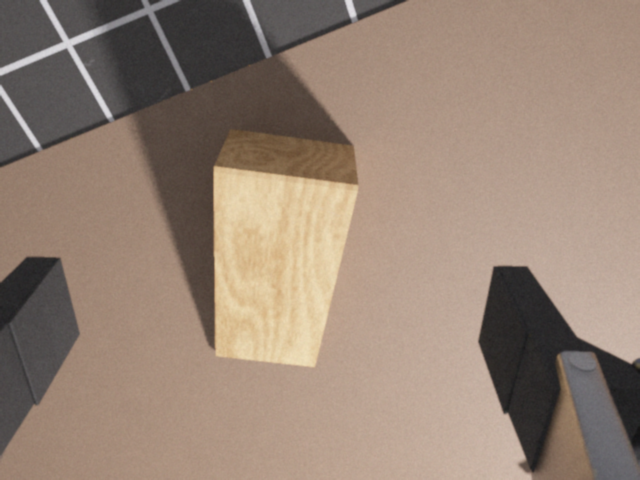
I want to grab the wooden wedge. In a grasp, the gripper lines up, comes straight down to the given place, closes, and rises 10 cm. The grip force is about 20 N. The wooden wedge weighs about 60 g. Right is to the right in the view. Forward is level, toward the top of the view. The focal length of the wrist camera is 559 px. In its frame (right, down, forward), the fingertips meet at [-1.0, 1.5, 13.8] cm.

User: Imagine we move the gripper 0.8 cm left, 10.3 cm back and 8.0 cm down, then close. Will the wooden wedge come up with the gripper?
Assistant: No

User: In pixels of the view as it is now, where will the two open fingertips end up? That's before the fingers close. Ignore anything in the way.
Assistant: [172, 374] and [392, 378]

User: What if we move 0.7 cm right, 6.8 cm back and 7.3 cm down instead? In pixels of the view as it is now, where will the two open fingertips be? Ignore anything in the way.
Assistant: [192, 325] and [434, 329]

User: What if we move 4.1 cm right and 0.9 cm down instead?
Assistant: [242, 277] and [635, 285]
